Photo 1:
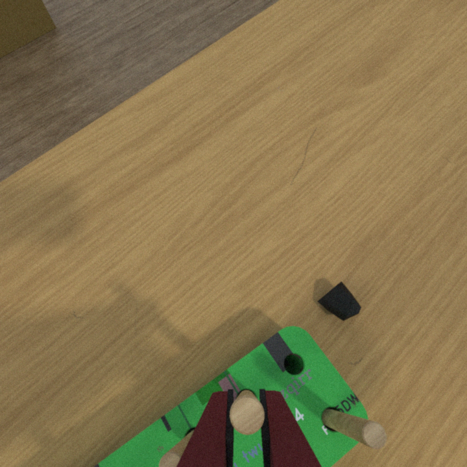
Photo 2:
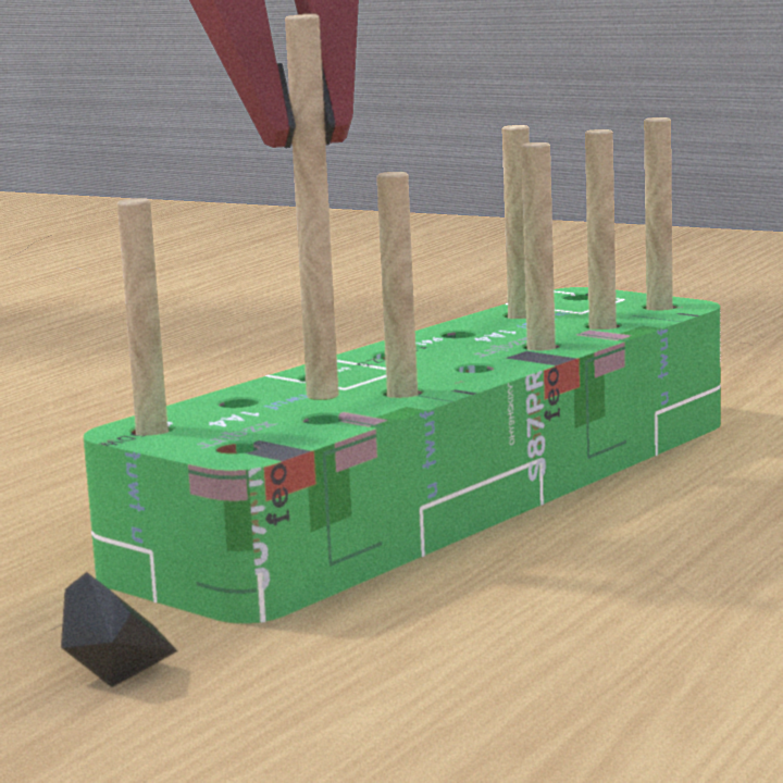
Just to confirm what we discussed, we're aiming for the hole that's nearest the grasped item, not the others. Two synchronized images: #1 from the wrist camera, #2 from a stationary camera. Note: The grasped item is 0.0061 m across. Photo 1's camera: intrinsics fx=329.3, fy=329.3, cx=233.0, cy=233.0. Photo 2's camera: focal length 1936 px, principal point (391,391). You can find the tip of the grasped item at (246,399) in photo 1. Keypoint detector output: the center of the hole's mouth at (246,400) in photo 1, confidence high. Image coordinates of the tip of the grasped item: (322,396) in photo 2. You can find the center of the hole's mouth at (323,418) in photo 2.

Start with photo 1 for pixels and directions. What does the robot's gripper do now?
It's lined up and straight, so slide it straight in.
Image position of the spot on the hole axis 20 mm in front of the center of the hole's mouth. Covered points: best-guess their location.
(246,403)
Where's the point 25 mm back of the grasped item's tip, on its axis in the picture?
(246,402)
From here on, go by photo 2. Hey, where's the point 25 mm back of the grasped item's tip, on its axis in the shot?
(315,266)
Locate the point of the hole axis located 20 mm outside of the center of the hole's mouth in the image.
(317,315)
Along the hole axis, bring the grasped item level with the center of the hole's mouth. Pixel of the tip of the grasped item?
(324,419)
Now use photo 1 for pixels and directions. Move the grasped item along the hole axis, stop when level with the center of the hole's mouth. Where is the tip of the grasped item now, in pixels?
(246,398)
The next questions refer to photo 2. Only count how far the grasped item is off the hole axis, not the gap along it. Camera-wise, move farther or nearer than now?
Farther
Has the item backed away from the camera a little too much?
No
